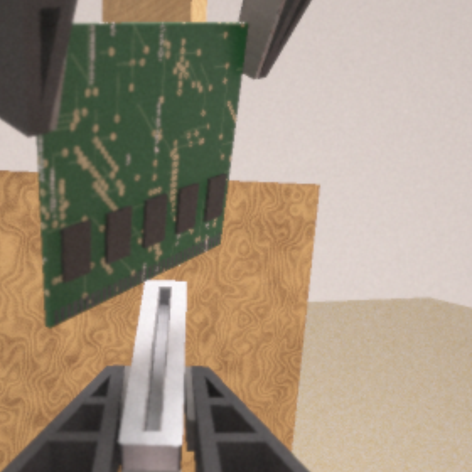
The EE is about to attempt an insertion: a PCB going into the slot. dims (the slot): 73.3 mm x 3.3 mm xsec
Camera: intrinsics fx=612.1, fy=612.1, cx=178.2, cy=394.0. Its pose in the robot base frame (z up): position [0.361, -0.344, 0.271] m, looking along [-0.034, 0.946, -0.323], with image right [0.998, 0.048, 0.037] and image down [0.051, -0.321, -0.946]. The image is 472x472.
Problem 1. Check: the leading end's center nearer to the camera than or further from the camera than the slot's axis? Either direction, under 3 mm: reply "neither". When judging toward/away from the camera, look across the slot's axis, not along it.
Further
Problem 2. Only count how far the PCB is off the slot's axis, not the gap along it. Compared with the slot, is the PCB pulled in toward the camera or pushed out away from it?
Pushed out
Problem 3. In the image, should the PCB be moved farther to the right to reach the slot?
Yes
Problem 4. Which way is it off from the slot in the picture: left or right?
Left
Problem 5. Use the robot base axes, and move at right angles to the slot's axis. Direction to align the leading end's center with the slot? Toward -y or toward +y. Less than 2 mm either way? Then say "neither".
-y
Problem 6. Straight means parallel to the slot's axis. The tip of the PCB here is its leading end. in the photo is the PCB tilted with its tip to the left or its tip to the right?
left
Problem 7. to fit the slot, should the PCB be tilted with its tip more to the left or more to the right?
right
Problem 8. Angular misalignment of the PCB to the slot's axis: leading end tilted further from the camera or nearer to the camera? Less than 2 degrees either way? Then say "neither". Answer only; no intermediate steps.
neither
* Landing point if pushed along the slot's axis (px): [146, 332]
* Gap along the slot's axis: 16 mm
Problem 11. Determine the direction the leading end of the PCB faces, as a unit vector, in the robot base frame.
[-0.06, 0.27, -0.96]
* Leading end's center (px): [146, 279]
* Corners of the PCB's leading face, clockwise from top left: [49, 324], [213, 244], [218, 246], [55, 327]
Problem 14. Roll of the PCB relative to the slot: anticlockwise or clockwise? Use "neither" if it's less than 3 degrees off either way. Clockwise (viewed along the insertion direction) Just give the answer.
Clockwise
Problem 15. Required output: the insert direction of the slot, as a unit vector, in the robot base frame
[0.00, 0.27, -0.96]
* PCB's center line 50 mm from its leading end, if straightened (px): [144, 62]
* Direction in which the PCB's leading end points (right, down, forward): [-0.08, 0.82, 0.57]
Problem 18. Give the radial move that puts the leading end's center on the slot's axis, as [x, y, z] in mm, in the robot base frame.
[4.1, -6.5, -1.8]
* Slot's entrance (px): [159, 345]
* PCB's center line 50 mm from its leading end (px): [159, 63]
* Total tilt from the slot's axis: 3 degrees
